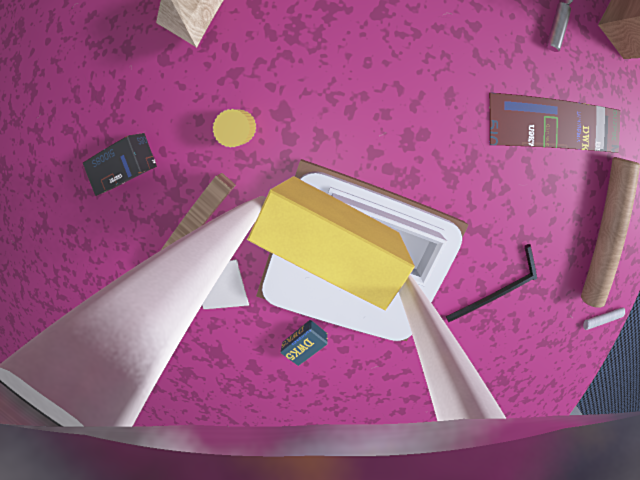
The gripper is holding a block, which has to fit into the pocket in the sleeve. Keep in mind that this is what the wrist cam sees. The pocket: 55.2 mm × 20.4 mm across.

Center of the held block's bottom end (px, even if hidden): [337, 222]
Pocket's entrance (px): [382, 245]
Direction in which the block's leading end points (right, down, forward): [0.09, -0.28, 0.96]
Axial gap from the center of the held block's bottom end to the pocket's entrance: 8 mm
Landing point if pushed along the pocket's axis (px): [336, 217]
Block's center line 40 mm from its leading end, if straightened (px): [340, 257]
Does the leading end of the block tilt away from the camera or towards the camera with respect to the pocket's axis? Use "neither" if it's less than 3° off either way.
Away
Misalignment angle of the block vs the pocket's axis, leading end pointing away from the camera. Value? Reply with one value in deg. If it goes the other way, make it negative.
+5
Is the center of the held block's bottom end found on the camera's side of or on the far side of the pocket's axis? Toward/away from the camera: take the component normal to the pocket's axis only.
Camera's side
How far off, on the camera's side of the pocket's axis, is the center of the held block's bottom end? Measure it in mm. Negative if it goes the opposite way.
+20
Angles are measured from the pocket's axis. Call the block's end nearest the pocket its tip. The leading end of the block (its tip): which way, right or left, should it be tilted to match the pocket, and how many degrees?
Left, 3°
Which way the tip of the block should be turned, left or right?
It should be turned to the left.
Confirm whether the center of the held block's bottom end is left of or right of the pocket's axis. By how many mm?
Left, 18 mm
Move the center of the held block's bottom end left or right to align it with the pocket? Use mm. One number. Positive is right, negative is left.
+18
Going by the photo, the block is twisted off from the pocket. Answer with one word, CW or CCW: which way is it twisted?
CW
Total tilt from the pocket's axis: 6°
